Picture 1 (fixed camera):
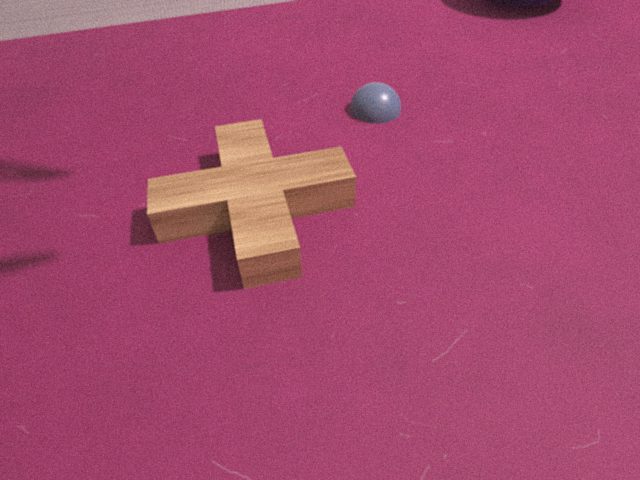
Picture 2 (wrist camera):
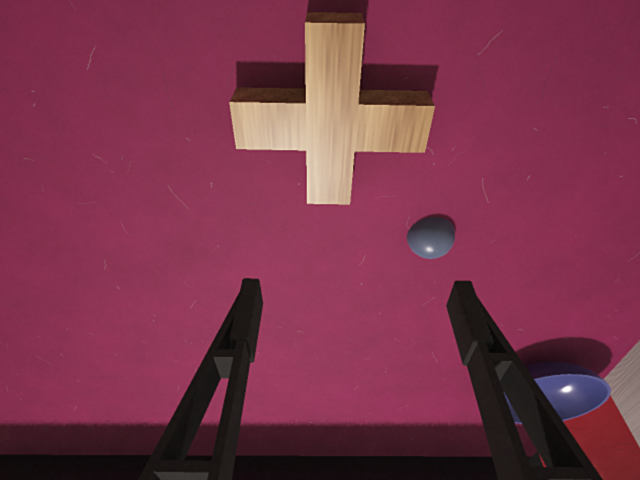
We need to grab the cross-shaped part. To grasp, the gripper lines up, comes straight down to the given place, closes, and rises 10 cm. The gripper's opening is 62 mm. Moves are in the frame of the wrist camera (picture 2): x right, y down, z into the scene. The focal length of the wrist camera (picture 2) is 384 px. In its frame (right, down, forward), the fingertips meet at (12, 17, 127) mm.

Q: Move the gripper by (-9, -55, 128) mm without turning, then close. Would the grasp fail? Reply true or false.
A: false
